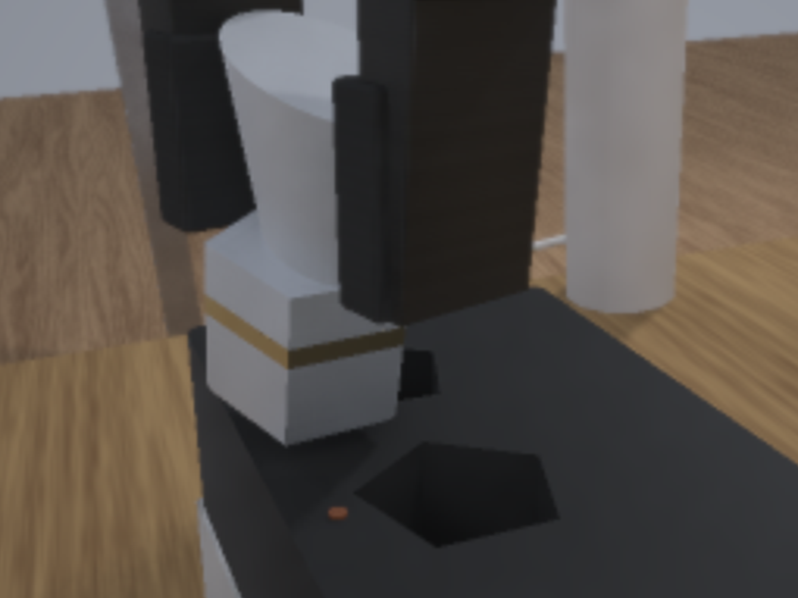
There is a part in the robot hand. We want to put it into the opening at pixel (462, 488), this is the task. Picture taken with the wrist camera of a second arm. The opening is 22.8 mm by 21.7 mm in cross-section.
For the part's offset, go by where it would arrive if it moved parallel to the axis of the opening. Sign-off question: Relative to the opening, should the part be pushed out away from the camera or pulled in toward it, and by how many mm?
In toward the camera, 18.4 mm
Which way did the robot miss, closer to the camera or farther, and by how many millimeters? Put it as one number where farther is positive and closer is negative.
+18.4 mm
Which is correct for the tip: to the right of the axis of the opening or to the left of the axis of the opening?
Left
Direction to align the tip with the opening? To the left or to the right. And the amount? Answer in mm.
Right, 17.6 mm
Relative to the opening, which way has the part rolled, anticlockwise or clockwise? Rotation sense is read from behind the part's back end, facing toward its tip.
Anticlockwise
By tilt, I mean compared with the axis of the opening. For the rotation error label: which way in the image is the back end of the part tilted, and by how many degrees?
Right, 5°
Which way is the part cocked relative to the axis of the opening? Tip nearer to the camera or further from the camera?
Further
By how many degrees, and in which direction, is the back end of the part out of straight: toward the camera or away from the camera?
12°, toward the camera
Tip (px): [308, 388]
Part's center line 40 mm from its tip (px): [324, 70]
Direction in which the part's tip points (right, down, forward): [-0.17, 0.81, 0.57]
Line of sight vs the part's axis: 53°
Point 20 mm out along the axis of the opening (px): [466, 320]
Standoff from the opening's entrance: 3.9 mm
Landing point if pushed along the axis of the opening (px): [309, 417]
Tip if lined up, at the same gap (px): [463, 457]
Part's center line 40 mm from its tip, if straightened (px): [293, 49]
